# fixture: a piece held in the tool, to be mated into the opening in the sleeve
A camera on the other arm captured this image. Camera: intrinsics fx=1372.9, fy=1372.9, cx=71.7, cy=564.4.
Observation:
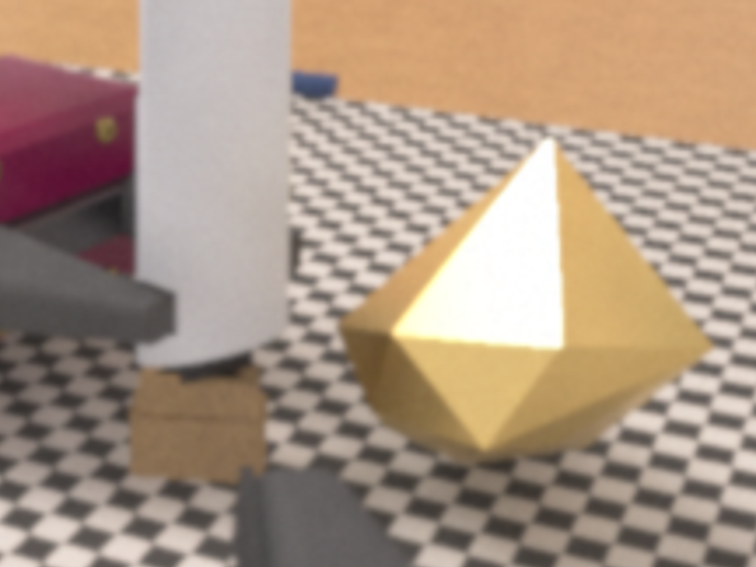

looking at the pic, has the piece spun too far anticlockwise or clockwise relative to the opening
anticlockwise
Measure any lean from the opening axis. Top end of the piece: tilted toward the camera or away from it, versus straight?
Toward
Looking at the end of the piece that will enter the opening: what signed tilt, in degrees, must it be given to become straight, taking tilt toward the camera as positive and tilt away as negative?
2°
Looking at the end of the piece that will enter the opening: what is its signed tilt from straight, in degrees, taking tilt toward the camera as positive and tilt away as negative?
-2°
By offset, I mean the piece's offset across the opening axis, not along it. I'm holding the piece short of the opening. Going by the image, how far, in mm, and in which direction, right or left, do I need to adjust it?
2.8 mm, left
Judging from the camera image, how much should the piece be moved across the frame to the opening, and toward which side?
2.8 mm toward the left
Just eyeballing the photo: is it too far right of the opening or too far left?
It's too far right.
